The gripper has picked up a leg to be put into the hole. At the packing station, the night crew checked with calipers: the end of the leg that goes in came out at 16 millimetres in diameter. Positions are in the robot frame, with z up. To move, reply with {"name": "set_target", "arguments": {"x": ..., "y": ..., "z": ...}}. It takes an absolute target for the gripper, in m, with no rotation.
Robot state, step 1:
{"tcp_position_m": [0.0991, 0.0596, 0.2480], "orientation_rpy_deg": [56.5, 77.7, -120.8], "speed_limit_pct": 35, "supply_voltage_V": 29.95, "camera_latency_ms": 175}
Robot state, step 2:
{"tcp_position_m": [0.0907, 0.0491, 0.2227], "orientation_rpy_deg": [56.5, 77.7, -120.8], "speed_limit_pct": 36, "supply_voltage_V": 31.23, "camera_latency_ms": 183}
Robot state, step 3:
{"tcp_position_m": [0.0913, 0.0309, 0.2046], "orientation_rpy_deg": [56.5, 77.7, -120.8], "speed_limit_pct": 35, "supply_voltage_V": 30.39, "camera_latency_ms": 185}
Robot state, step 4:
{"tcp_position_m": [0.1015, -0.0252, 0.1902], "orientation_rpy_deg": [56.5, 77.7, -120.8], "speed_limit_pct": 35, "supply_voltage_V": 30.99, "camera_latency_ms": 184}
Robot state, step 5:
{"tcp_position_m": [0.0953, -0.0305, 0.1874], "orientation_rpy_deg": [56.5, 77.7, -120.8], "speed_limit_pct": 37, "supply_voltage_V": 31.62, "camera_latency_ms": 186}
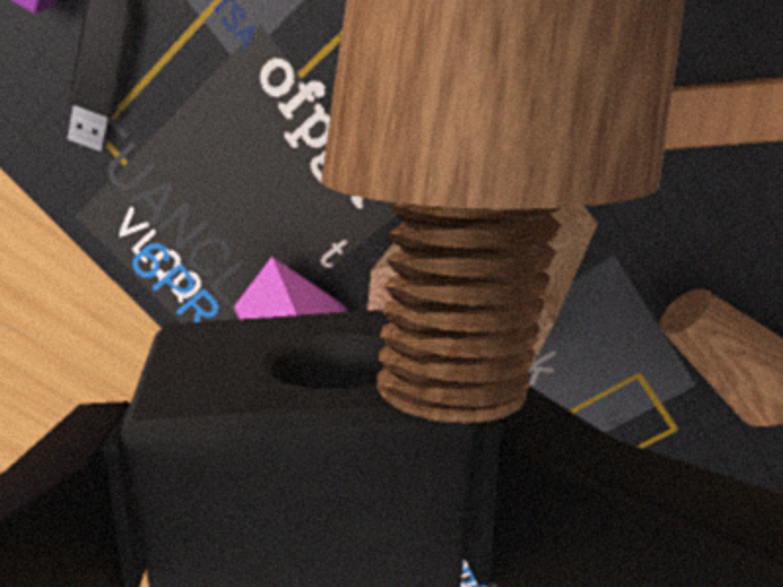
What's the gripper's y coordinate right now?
-0.0305
